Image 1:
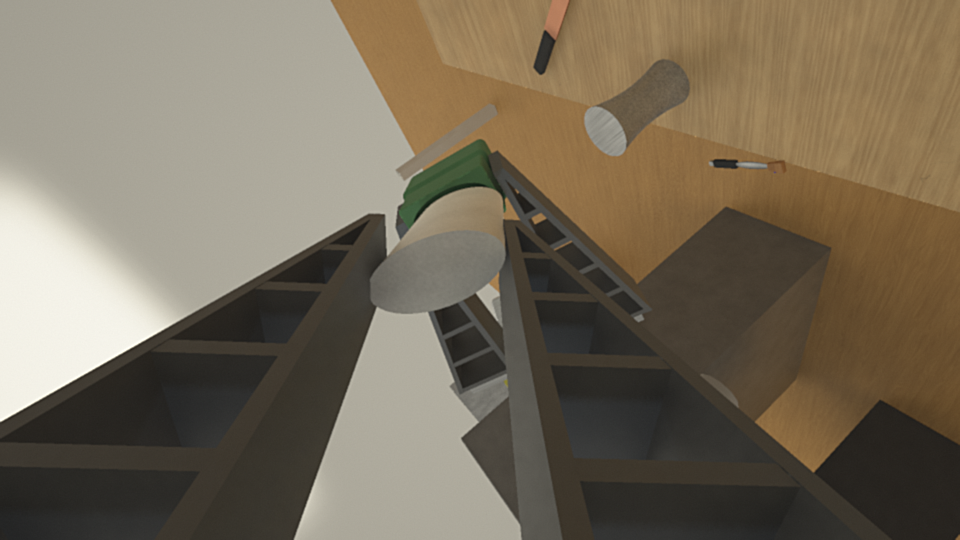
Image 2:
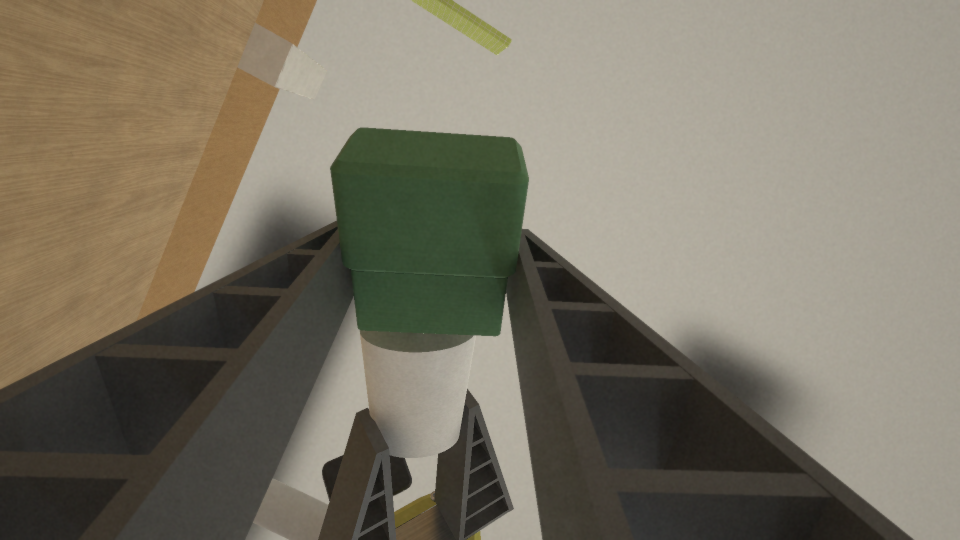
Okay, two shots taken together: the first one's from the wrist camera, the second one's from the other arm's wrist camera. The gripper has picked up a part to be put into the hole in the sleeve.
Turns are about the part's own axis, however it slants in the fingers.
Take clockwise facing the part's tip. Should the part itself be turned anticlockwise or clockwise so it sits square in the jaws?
anticlockwise
